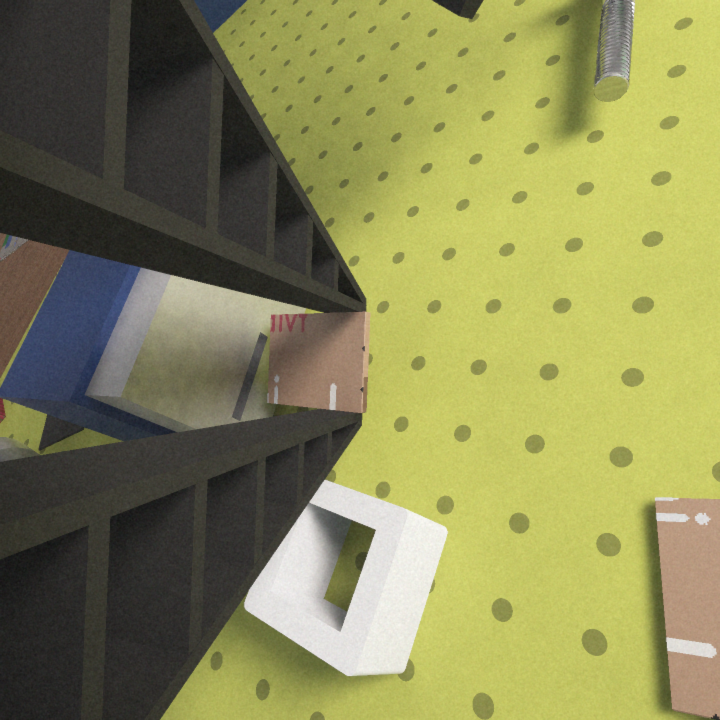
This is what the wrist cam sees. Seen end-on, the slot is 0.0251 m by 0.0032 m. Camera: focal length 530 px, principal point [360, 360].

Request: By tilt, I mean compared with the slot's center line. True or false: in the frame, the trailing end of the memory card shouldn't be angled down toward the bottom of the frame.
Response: True
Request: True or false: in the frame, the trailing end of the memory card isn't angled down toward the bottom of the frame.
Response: False
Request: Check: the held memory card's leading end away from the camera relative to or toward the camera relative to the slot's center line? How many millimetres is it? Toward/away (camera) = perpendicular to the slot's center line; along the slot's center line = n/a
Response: 3.7 mm away
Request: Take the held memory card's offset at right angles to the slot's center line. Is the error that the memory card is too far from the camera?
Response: Yes
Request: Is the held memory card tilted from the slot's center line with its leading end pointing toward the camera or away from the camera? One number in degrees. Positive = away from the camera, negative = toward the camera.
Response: 1
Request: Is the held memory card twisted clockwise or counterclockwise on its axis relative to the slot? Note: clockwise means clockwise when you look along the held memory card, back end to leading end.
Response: Counterclockwise
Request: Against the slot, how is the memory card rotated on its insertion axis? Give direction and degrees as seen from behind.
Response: Anticlockwise 23°
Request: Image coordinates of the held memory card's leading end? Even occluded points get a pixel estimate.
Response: [271, 358]
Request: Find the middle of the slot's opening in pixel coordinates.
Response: [250, 375]
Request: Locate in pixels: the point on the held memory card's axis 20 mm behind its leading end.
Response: [327, 360]
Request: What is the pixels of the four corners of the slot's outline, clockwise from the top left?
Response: [260, 331], [267, 336], [240, 421], [231, 417]
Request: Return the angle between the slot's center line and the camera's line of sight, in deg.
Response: 43
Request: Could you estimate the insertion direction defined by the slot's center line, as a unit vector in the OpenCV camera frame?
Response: [-0.82, 0.01, 0.58]
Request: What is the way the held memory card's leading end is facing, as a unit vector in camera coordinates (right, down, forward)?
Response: [-0.81, -0.03, 0.59]
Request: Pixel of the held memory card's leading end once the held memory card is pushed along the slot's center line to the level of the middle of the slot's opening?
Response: [260, 358]
